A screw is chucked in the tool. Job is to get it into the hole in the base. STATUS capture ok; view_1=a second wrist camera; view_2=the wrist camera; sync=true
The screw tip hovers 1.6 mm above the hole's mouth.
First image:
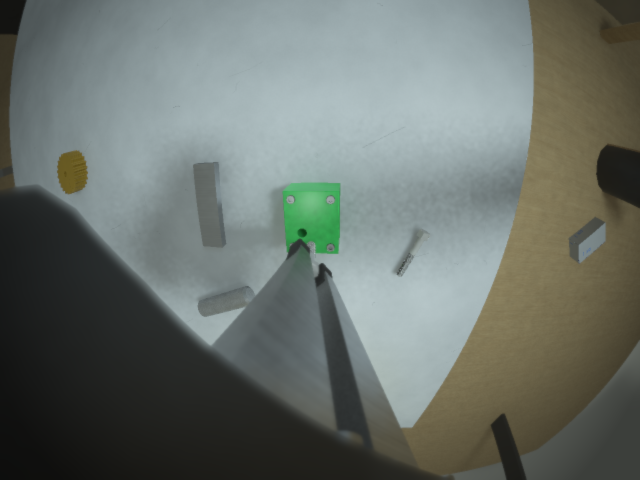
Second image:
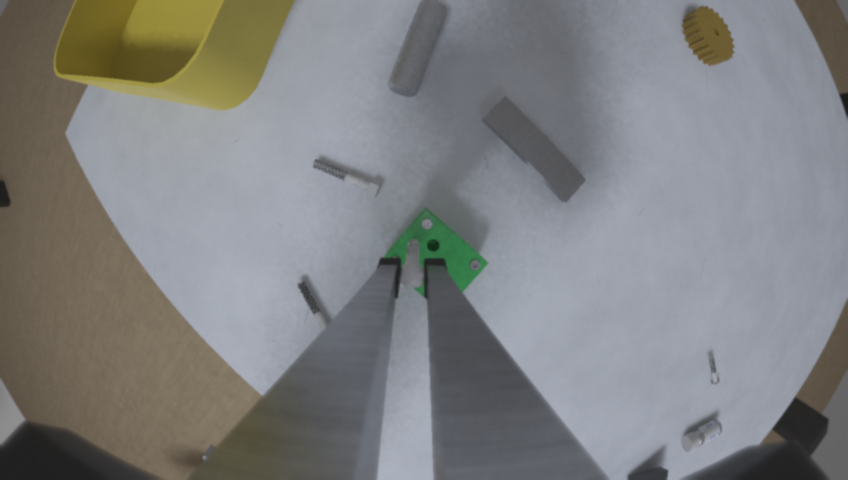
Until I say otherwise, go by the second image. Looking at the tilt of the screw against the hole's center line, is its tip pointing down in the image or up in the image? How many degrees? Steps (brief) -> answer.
Tip at (413, 244)
30 mm back along its center line: (412, 265)
If it were straight, that would be at (411, 255)
The difference has a component of 10.6 px down in the image
At about 2.25 px/mm, that's 10.6 / 2.25 = 4.7 mm
Its tail end leans asin(4.7 / 30) = 9° that way, so its tip points up in the image
Answer: up, 9 deg
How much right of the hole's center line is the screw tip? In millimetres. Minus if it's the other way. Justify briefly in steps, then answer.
Tip at (413, 244), hole at (433, 245)
Gap along the axis ≈ 1.6 mm
Pushed straight in, it lands at (413, 244)
Its miss has a component of 19.7 px left
Scale that way ≈ 1.9 px/mm
Offset = 19.7 / 1.9 = 10.4 mm
Answer: -10.4
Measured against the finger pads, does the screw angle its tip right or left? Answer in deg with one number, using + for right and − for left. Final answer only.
0
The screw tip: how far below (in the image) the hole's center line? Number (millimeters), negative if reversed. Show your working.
Tip at (413, 244), hole at (433, 245)
Gap along the axis ≈ 1.6 mm
Pushed straight in, it lands at (413, 244)
Its miss has a component of 1.3 px up in the image
Scale that way ≈ 1.88 px/mm
Offset = 1.3 / 1.88 = 0.7 mm
Answer: -0.7
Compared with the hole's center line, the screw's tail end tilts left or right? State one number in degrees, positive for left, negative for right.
0
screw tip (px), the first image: (311, 245)
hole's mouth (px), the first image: (302, 232)
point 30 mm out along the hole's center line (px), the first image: (293, 252)
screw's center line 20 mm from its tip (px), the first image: (310, 255)
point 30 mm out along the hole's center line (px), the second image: (435, 256)
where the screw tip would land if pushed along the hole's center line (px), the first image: (311, 244)
